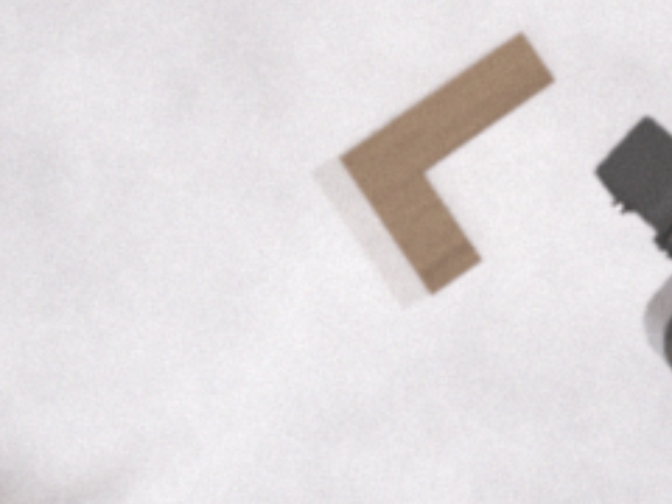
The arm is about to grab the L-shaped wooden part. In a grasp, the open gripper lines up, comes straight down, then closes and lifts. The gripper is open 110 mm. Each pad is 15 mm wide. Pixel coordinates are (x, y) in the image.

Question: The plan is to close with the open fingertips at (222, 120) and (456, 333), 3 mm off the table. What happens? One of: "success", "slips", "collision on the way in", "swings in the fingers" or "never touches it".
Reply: slips
